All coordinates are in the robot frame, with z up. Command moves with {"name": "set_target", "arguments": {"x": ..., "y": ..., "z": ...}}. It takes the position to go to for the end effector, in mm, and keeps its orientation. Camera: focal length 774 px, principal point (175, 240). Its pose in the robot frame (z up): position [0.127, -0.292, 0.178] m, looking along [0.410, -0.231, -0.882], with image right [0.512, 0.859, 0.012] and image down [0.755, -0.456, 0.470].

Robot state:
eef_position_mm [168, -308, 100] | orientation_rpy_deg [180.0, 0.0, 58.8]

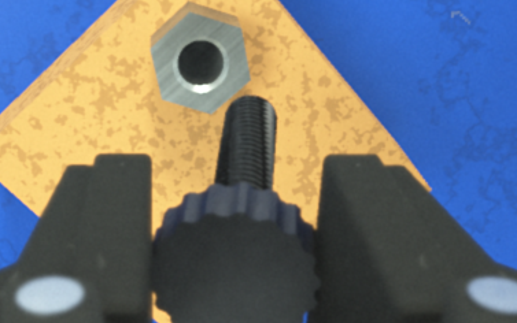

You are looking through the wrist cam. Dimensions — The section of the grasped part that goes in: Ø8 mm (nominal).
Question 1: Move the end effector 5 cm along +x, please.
{"name": "set_target", "arguments": {"x": 218, "y": -308, "z": 100}}
